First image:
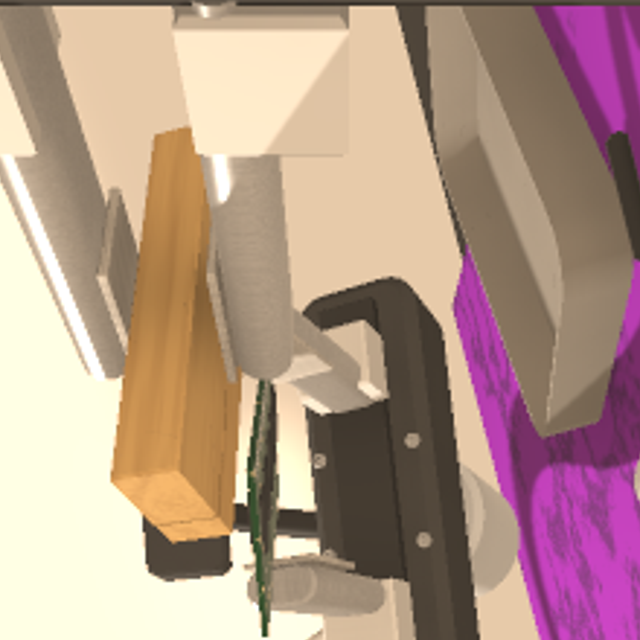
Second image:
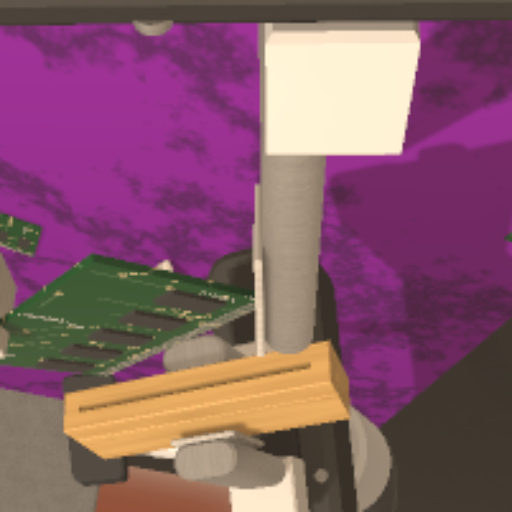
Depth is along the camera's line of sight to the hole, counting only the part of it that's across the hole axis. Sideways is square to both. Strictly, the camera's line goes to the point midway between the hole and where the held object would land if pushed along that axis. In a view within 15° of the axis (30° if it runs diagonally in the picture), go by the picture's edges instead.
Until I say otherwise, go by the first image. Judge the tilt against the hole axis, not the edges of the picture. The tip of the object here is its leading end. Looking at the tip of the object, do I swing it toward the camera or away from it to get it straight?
Toward
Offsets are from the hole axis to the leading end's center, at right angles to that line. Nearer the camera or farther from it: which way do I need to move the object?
Nearer the camera.
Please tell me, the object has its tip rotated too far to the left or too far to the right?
Too far to the right.
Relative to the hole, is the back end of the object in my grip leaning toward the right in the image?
No
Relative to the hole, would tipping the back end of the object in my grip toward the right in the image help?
Yes
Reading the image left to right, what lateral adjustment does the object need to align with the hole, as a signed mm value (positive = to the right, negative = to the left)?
-4.5 mm
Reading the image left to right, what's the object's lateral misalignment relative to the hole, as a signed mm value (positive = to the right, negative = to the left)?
+4.5 mm
